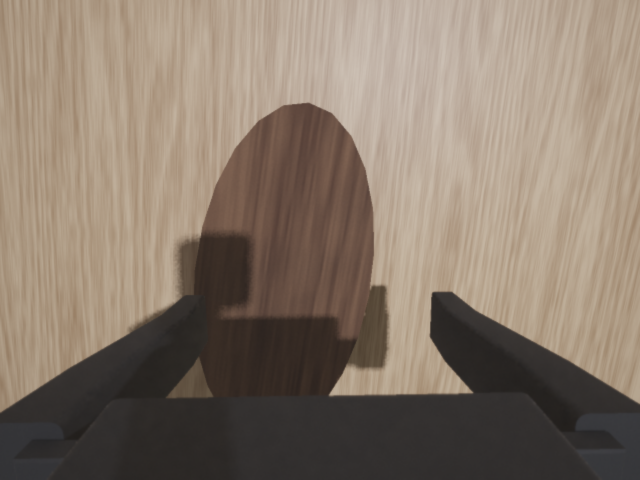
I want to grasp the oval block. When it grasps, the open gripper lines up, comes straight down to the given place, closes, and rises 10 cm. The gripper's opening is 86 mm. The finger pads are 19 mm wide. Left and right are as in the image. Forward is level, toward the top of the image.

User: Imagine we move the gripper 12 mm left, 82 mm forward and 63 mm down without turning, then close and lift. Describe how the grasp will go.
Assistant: It slips out as the fingers close.

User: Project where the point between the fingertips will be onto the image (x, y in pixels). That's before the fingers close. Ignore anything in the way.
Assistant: [293, 111]
